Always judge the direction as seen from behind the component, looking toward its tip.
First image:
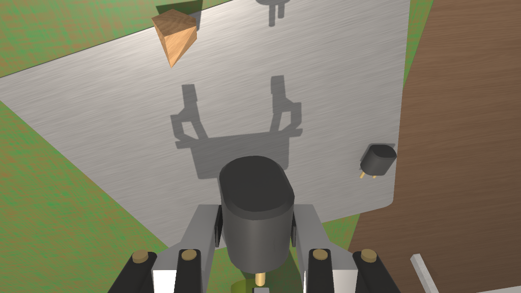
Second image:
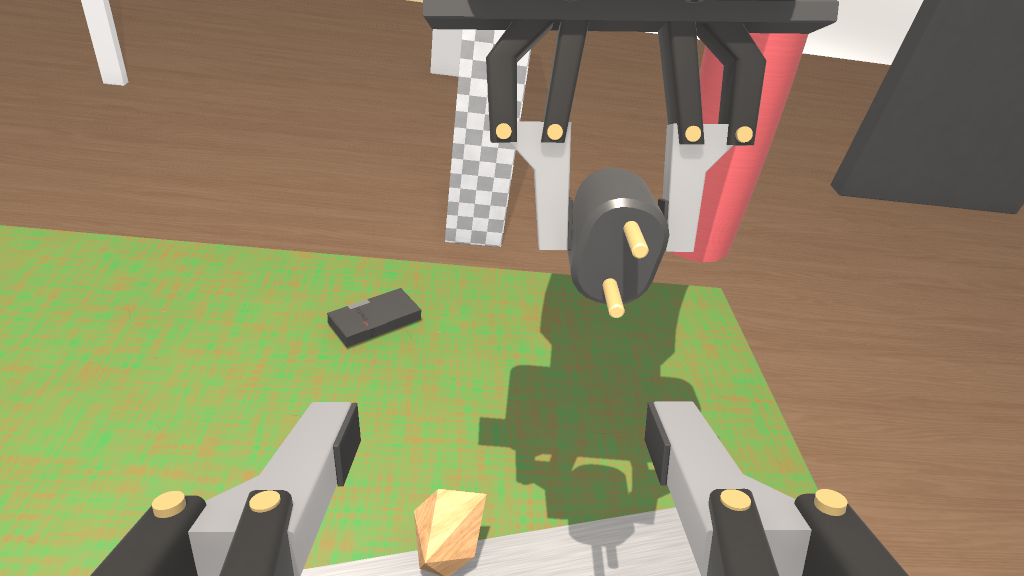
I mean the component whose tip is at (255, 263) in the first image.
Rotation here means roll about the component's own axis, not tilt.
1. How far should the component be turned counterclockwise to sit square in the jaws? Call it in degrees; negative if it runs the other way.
-14
